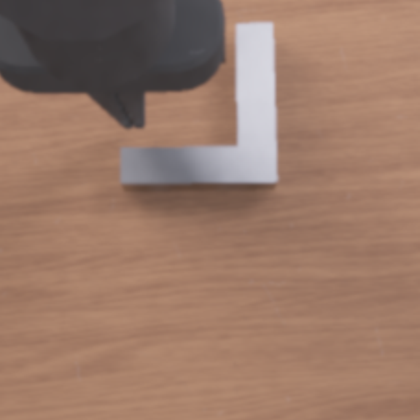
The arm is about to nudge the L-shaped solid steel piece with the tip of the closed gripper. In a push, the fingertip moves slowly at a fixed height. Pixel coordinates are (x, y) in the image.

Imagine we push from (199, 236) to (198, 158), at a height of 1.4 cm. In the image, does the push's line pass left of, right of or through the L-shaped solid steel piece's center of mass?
Left of it

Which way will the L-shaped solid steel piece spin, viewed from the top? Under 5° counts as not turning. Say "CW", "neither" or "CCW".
CW
